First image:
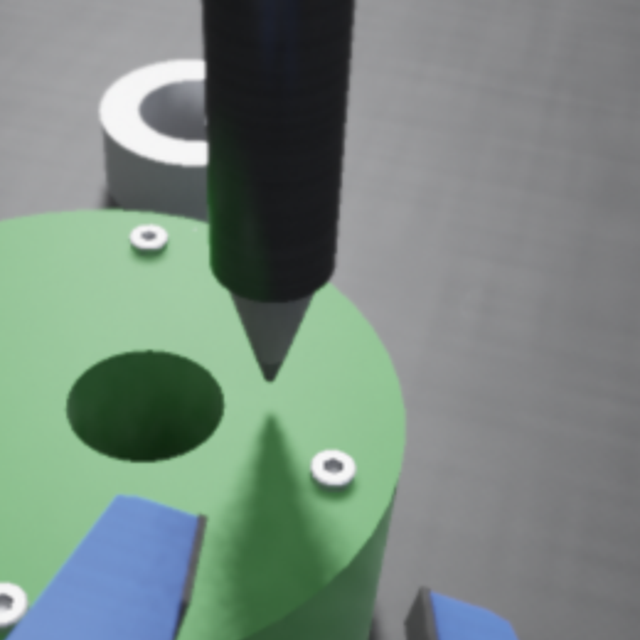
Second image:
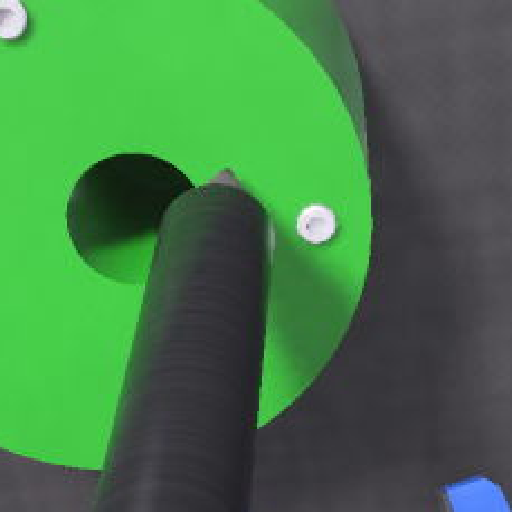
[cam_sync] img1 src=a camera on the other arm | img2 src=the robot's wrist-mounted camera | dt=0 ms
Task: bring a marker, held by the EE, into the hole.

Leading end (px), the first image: [269, 378]
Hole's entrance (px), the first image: [145, 403]
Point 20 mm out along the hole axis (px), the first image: [140, 282]
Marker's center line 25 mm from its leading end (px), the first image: [273, 223]
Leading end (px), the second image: [226, 172]
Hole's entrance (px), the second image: [135, 221]
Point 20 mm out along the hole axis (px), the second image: [118, 282]
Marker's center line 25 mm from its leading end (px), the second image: [212, 258]
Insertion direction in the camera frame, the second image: [0.14, -0.61, 0.78]
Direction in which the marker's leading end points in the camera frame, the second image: [0.14, -0.65, 0.75]
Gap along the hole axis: 3 mm
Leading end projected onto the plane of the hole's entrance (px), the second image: [228, 163]
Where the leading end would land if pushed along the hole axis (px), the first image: [268, 397]
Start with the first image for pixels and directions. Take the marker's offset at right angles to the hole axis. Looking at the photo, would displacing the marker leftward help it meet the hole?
Yes
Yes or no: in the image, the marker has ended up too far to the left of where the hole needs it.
No
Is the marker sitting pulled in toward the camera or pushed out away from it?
Pushed out away from the camera, 1 mm.
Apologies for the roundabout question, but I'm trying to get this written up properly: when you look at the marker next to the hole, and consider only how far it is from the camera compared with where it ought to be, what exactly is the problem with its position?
It's too far from the camera
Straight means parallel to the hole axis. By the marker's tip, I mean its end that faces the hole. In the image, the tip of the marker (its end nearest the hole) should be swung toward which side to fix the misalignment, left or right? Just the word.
left
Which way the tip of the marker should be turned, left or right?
It should be turned to the left.
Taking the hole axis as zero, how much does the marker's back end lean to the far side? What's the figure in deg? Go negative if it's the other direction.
-2
